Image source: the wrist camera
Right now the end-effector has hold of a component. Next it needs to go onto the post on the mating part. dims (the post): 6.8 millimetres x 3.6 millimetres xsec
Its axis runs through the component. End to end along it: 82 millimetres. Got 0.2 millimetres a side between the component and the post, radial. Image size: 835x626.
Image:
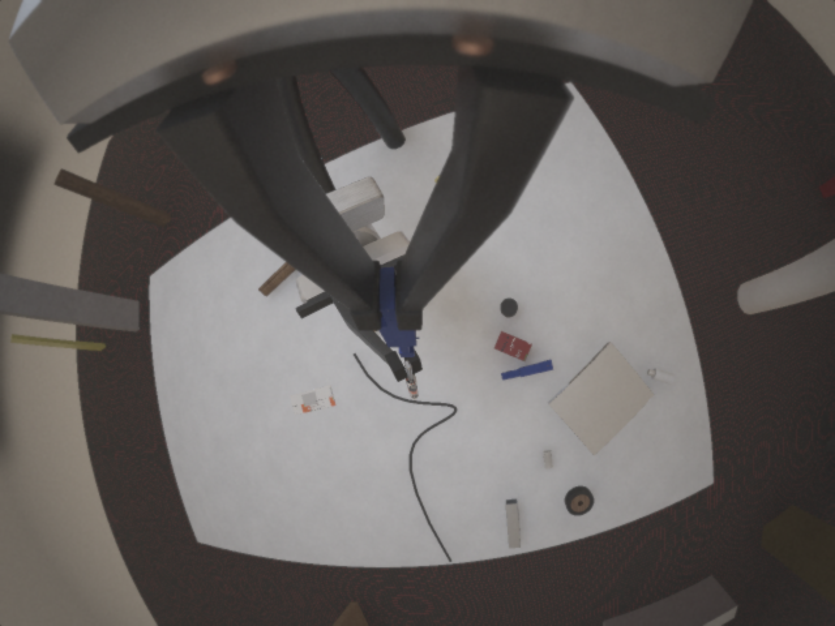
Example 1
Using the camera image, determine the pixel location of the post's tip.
[407, 364]
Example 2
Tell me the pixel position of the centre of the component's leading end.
[407, 348]
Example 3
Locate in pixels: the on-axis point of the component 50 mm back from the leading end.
[397, 318]
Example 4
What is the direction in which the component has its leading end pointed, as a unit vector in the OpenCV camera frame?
[0.06, 0.36, 0.93]
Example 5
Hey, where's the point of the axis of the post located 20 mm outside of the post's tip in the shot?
[406, 356]
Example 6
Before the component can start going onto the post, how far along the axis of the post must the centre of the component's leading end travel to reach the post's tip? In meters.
Unclear from nearly end-on: about 0.022 to 0.045 m. A side view would help.
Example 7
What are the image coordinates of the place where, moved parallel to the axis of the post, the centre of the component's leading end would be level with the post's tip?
[409, 359]
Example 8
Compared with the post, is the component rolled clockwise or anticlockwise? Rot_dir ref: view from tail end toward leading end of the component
Clockwise
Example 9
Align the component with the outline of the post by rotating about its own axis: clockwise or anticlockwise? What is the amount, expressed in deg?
Anticlockwise, 25 deg
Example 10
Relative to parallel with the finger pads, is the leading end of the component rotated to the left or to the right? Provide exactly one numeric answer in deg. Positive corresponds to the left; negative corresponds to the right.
-3
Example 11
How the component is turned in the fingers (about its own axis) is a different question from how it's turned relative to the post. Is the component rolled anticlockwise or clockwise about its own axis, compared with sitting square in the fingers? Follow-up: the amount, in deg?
Anticlockwise, 3 deg
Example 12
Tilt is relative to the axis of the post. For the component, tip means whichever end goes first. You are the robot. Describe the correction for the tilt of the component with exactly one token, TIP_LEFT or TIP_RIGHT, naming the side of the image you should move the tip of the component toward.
TIP_LEFT
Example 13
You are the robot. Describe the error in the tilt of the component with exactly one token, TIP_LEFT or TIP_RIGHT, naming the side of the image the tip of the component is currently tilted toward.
TIP_RIGHT
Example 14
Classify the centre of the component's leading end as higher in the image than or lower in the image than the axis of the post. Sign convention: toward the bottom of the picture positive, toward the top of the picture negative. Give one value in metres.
-0.004
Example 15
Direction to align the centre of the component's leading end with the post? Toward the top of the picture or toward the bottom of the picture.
Down
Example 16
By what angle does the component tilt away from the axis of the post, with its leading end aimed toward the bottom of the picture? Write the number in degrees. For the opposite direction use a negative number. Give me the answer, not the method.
-1
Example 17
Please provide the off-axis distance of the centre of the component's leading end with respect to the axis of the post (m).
0.004 m
